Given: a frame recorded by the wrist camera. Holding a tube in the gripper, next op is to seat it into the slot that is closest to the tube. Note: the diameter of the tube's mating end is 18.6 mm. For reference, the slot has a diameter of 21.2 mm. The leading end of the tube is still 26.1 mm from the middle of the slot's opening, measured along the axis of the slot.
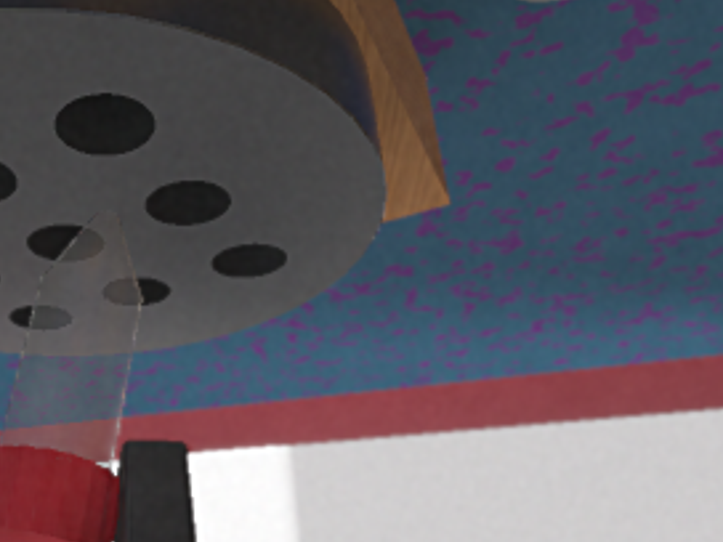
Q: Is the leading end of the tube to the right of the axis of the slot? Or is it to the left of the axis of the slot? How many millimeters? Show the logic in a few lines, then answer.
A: Leading end at [107, 217], slot at [104, 126]
Gap along the axis ≈ 26.1 mm
Pushed straight in, it lands at [106, 105]
Its miss has a component of 2.1 px to the right
Scale that way ≈ 4.86 px/mm
Offset = 2.1 / 4.86 = 0.4 mm
So: 0.4 mm right
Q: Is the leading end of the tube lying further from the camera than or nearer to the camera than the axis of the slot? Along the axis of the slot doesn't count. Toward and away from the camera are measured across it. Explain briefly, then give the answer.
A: Leading end at [107, 217], slot at [104, 126]
Gap along the axis ≈ 26.1 mm
Pushed straight in, it lands at [106, 105]
Its miss has a component of 21.2 px nearer to the camera
Scale that way ≈ 3.06 px/mm
Offset = 21.2 / 3.06 = 6.9 mm
So: Nearer
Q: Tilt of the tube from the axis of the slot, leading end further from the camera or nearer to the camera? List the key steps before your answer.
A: If it were straight, the tube would be seen about 60° from end-on
It's seen about 55° from end-on
Its back end leans 60 - 55 = 5° nearer to the camera, so its leading end points further from the camera
So: Further
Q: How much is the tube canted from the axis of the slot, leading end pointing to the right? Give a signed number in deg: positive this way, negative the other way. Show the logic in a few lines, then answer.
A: Leading end at [107, 217]
50 mm back along its center line: [52, 470]
If it were straight, that would be at [107, 482]
The difference has a component of 55.0 px to the left
At about 6.17 px/mm, that's 55.0 / 6.17 = 8.9 mm
Its back end leans asin(8.9 / 50) = 10° that way, so its leading end points to the right
So: 10
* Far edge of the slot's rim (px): [104, 155]
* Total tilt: 12 degrees
